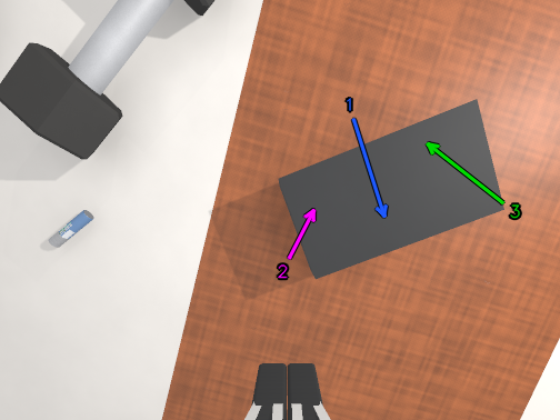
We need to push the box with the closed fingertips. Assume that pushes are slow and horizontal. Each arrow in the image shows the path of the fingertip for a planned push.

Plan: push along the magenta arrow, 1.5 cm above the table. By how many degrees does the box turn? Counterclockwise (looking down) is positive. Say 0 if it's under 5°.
-14
